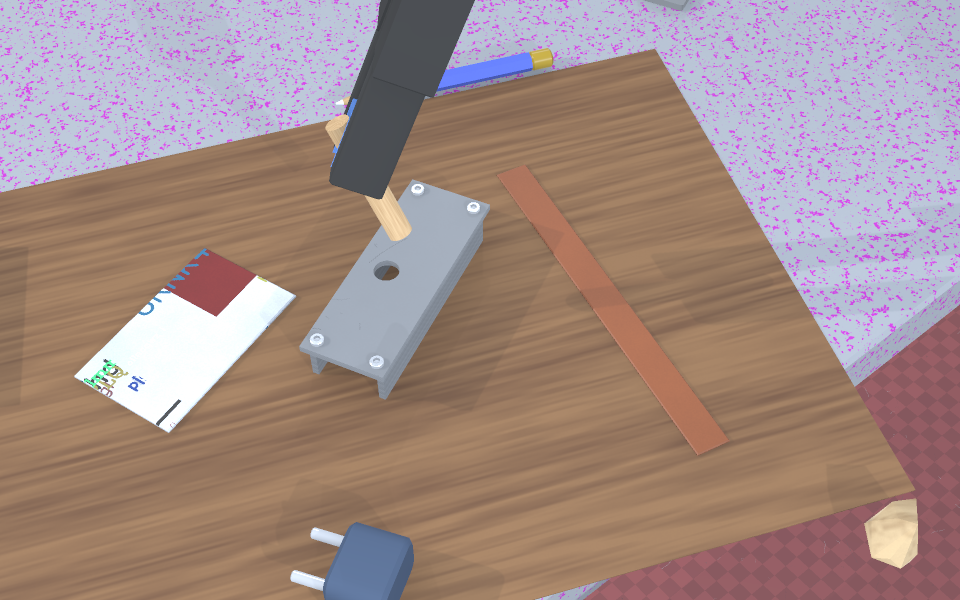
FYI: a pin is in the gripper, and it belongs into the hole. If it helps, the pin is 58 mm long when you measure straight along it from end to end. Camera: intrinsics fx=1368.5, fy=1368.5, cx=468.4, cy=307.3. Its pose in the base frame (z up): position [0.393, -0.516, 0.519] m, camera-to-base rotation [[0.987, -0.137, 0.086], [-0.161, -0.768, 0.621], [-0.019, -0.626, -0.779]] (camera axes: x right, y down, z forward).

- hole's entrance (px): [386, 270]
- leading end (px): [400, 232]
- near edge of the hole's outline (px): [387, 280]
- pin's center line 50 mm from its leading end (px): [345, 138]
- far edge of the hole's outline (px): [385, 260]
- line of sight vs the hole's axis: 41 degrees
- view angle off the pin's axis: 60 degrees
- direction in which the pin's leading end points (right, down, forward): [0.41, 0.72, 0.56]
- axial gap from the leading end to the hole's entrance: 24.4 mm
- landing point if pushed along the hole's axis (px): [403, 270]
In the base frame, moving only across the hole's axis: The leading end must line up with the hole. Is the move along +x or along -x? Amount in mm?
-x, 7.4 mm
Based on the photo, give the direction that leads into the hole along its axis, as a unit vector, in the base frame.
[0.00, 0.00, -1.00]
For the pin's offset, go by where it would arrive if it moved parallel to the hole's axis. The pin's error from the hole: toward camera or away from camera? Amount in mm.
Toward camera, 0.9 mm.
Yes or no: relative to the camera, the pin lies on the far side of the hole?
No
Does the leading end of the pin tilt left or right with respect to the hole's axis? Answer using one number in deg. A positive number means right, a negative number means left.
21
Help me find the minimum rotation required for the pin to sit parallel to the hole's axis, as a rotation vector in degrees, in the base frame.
[16, 21, 0]
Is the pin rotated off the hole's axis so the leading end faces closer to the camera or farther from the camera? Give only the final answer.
closer
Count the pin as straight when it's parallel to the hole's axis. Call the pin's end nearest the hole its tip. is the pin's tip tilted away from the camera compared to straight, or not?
no
